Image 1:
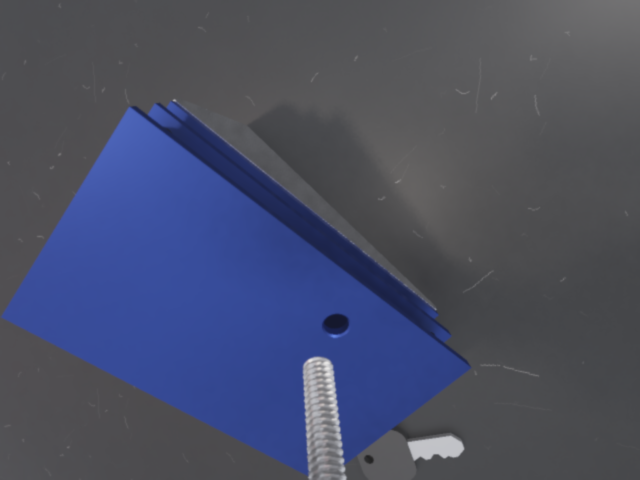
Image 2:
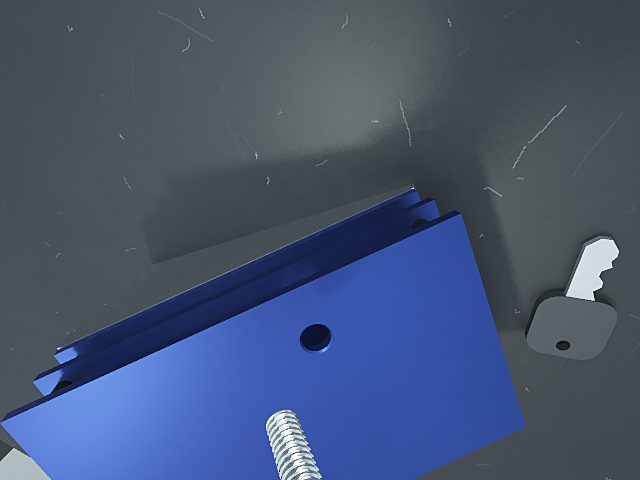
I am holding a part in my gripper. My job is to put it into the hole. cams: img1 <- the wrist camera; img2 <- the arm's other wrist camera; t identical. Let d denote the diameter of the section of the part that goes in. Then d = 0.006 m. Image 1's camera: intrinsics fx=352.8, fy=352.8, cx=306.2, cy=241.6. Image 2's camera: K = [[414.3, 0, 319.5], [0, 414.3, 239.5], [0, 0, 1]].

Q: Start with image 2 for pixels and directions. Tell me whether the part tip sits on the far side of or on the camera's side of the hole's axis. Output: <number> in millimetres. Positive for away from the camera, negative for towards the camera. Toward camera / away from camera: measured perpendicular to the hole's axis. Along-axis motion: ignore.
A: 1

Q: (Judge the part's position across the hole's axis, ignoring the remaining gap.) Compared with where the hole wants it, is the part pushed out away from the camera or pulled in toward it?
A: Pushed out

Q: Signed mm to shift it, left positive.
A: -10 mm

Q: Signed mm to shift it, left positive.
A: -10 mm

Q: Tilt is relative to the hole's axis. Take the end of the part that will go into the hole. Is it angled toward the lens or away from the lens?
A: Toward the lens

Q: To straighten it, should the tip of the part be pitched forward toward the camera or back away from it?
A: The tip should be pitched back away from the camera.

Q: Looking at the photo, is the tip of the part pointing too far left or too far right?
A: It's pointing too far left.
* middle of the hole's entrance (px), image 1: (336, 325)
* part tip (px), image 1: (317, 365)
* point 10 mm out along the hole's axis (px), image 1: (340, 351)
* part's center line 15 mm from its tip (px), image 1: (324, 442)
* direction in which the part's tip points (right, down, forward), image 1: [-0.05, -0.58, 0.82]
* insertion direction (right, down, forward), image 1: [-0.03, -0.41, 0.91]
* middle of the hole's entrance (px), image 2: (316, 339)
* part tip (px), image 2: (281, 421)
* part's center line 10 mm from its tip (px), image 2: (297, 469)
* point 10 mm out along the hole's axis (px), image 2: (323, 364)
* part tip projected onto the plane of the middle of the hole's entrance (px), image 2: (275, 351)
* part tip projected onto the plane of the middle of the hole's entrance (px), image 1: (312, 302)
